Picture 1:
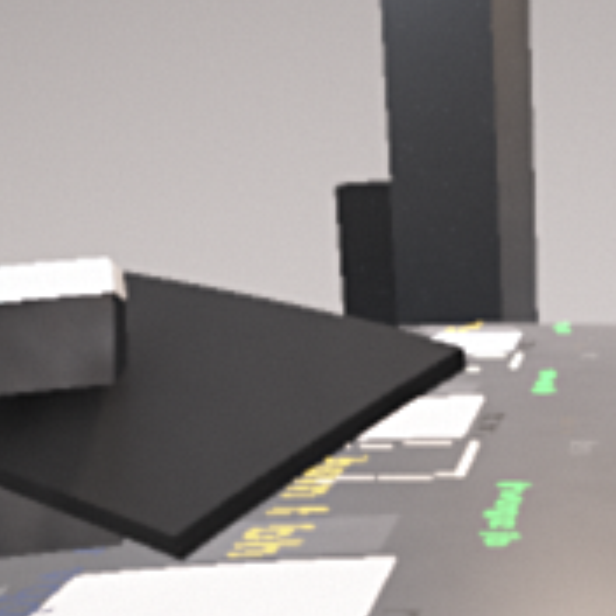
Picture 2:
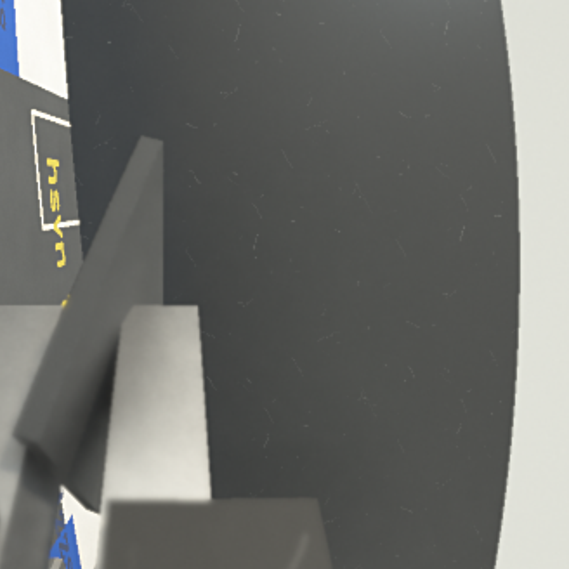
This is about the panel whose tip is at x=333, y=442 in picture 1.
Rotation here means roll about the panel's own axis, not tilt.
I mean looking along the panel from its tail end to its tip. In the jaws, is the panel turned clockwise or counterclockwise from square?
Clockwise

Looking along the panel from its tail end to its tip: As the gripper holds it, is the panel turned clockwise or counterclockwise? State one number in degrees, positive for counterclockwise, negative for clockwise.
-17.7

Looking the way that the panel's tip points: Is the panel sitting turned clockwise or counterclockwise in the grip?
Clockwise

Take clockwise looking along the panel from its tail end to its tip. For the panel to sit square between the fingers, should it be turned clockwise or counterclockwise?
Counterclockwise
